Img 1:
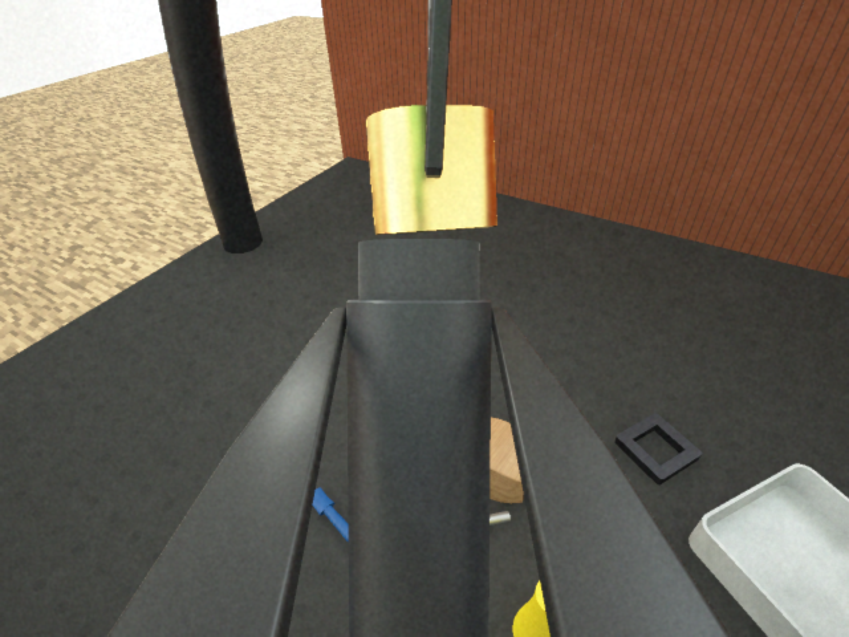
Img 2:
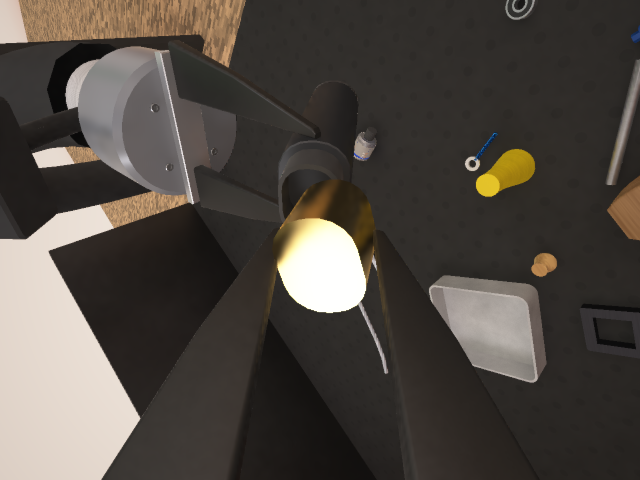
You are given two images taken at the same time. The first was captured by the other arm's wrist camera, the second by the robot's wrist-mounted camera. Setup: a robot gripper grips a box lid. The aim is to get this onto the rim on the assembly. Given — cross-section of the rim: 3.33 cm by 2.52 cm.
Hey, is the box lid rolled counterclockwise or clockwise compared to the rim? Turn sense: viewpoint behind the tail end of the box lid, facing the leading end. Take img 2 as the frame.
Counterclockwise
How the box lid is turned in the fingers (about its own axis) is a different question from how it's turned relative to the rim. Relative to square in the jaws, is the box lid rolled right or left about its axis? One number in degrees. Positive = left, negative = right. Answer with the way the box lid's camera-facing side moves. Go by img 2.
17
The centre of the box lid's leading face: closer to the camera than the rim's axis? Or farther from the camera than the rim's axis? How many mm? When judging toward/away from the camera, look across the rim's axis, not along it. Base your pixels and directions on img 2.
3 mm farther
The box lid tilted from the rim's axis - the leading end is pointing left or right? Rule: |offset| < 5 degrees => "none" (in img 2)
Right
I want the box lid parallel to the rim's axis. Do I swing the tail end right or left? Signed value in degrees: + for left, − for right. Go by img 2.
-8
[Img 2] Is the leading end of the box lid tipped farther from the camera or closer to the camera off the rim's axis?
Farther
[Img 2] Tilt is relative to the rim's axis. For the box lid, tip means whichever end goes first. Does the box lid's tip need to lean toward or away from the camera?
It needs to lean toward the camera.
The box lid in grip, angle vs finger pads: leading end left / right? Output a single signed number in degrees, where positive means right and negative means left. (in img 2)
12
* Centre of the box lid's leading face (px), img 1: (436, 230)
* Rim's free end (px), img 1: (419, 243)
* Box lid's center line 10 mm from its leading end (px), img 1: (434, 196)
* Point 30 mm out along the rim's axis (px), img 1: (419, 133)
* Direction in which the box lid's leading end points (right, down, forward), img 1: [0.07, 0.98, 0.19]
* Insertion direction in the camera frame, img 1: [0.00, 1.00, 0.06]
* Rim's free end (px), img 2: (309, 203)
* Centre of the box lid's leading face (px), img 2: (338, 222)
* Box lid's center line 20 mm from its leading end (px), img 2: (326, 249)
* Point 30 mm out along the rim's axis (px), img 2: (297, 246)
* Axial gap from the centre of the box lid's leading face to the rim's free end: 5 mm
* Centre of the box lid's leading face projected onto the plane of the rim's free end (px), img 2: (338, 216)
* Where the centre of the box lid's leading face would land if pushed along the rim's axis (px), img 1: (436, 247)
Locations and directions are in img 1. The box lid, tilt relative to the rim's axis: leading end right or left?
Right
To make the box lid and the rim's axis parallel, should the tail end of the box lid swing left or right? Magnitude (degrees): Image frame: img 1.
4 degrees right
